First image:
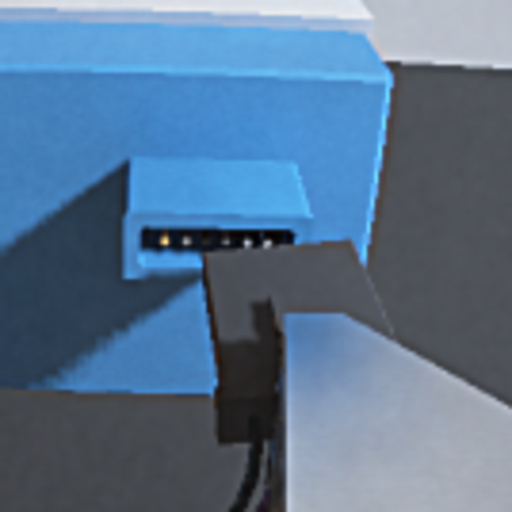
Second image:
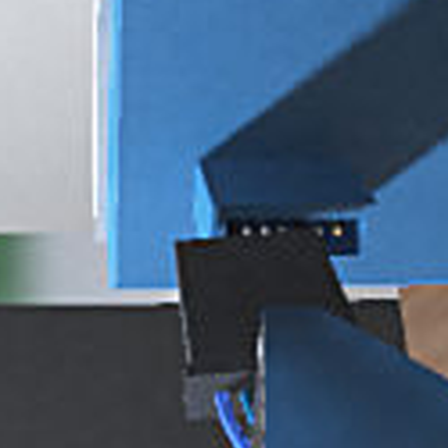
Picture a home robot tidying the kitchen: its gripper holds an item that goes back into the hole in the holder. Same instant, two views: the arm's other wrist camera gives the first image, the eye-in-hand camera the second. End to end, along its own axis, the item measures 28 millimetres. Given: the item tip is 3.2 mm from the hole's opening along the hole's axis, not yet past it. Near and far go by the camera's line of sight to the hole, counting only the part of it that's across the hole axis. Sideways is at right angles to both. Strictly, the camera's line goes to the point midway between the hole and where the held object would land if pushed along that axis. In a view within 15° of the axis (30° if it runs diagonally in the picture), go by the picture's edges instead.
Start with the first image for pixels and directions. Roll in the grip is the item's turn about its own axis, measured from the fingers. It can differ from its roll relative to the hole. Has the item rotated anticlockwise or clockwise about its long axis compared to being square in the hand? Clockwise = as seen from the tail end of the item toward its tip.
anticlockwise
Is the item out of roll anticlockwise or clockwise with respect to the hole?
anticlockwise
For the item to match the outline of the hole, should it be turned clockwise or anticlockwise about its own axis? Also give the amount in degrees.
clockwise, 6°
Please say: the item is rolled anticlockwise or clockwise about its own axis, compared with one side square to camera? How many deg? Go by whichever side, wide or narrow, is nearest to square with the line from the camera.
clockwise, 13°
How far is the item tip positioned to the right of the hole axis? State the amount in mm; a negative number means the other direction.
6.8
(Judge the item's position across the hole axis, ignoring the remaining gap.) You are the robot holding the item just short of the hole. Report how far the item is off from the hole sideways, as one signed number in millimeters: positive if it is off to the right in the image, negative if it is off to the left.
+6.8 mm
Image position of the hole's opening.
[217, 248]
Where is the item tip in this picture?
[277, 262]
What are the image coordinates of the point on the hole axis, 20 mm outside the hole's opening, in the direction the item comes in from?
[228, 347]
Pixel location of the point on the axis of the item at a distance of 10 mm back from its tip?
[291, 308]
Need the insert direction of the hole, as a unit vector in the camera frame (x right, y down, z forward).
[0.04, -0.47, 0.88]
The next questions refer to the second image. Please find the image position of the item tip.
[246, 250]
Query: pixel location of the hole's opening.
[295, 237]
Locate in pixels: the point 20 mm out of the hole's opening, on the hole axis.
[334, 320]
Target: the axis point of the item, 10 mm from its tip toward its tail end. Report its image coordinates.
[258, 292]
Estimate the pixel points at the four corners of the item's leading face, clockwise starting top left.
[173, 239], [317, 226], [316, 261], [175, 273]
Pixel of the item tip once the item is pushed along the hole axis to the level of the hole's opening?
[242, 238]
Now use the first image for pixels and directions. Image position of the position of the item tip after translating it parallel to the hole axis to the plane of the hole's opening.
[274, 249]
